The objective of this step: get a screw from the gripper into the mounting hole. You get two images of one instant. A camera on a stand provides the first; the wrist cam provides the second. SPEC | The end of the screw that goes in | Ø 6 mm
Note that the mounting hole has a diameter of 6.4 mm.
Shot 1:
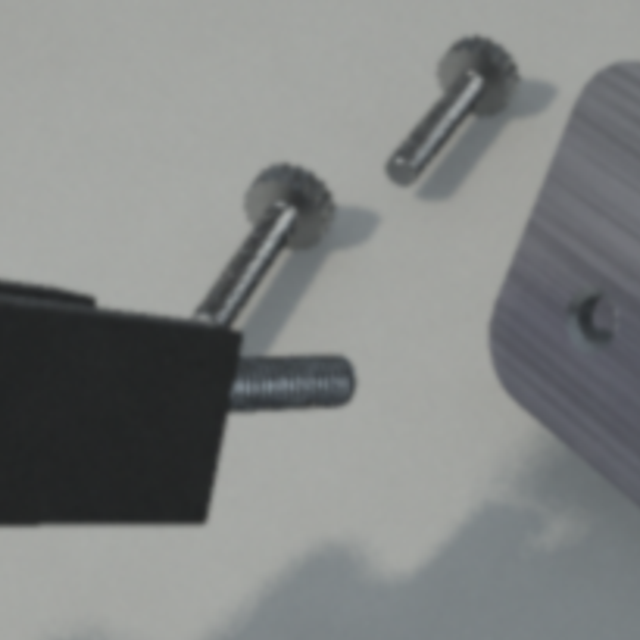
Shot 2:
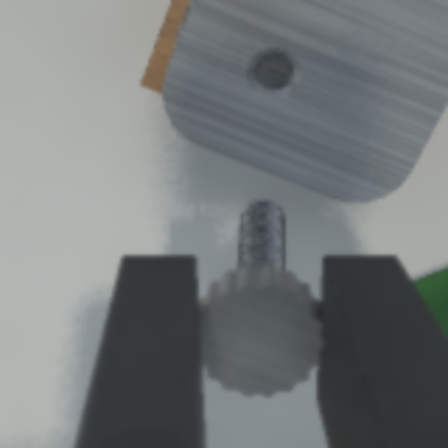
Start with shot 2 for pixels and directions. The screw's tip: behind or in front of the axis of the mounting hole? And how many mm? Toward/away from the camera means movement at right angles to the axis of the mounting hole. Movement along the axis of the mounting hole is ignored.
Behind, 6 mm

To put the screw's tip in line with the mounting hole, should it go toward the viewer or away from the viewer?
Toward

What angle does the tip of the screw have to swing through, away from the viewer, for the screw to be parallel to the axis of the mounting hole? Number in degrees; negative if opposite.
-1
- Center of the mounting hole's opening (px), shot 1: (591, 319)
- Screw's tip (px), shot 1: (340, 380)
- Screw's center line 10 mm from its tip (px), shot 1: (269, 383)
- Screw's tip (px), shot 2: (262, 218)
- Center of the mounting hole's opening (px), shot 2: (273, 73)
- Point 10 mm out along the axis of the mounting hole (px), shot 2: (272, 95)
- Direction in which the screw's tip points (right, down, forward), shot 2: [0.08, -0.46, 0.89]
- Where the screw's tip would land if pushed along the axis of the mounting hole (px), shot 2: (268, 110)
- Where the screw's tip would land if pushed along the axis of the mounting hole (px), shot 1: (583, 367)
